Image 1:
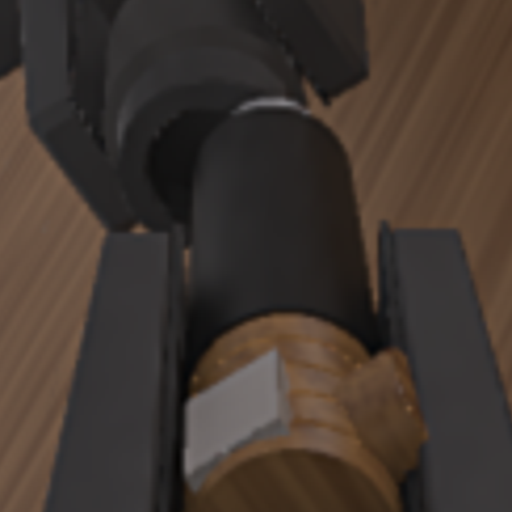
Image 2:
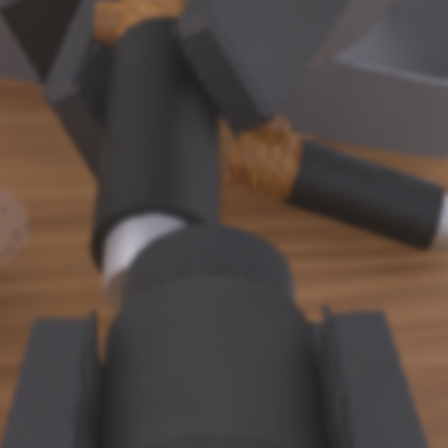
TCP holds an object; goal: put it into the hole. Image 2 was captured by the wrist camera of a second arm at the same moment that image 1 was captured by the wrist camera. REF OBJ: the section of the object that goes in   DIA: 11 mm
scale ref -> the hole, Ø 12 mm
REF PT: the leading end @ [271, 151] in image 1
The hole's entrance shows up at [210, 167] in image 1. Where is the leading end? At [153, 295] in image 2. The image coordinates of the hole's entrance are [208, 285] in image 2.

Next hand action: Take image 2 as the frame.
Tilt the object's tail end 4° further from the camera, pivoting on its leading end. Shift the object 5.8 mm to the right and 1.9 mm nearer to the camera. Then push it straight in.

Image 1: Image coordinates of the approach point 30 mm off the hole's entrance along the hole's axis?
[226, 374]

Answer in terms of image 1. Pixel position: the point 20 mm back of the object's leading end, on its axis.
[278, 265]

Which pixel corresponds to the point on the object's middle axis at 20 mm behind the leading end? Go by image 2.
[160, 156]

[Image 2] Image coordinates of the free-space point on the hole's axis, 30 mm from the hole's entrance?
[203, 102]

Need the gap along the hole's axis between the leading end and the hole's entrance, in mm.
0.5

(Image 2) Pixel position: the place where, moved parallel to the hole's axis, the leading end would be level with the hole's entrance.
[153, 298]

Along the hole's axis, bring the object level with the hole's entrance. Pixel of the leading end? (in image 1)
[270, 148]
